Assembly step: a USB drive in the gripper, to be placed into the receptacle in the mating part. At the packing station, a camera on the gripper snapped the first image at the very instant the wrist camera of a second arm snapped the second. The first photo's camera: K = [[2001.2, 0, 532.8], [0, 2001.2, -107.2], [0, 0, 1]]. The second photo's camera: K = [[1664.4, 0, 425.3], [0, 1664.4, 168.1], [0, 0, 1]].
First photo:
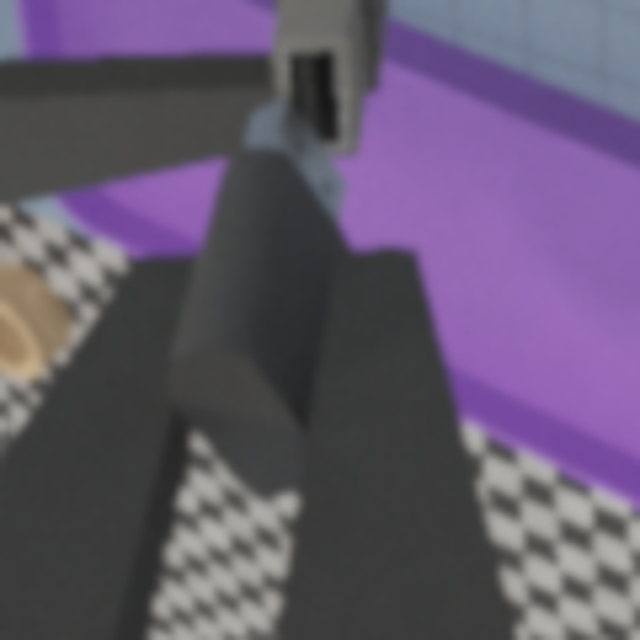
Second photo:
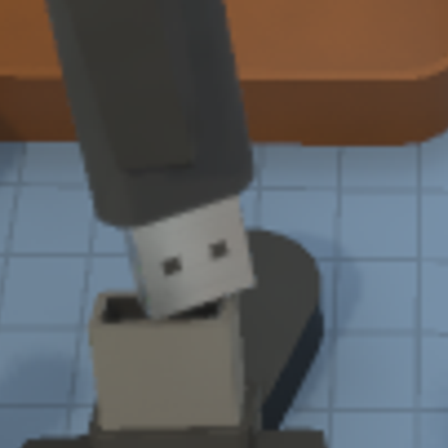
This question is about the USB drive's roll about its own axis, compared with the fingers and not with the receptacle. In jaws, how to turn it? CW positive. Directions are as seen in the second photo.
+26°

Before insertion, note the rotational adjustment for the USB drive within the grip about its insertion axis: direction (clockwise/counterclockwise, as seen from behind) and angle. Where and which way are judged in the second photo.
Clockwise, 26°

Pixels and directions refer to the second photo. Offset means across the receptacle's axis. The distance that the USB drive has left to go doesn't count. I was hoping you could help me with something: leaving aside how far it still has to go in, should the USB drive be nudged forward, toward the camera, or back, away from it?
back

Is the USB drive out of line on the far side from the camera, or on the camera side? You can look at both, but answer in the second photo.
On the camera side, 3 mm.

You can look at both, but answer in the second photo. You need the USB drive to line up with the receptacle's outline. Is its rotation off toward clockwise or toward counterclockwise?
It's off toward counterclockwise.

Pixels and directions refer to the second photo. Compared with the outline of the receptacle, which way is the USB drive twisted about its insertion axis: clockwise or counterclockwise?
It's twisted counterclockwise.

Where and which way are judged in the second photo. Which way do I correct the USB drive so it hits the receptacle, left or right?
left

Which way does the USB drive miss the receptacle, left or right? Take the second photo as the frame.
right

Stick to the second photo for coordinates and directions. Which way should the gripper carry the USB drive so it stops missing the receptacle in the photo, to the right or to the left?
It should carry it to the left.

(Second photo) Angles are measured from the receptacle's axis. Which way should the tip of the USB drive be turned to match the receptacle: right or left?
Left

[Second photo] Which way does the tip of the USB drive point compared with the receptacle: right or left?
Right

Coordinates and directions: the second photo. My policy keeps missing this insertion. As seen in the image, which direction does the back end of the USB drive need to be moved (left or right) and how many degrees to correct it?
Right, 5 degrees
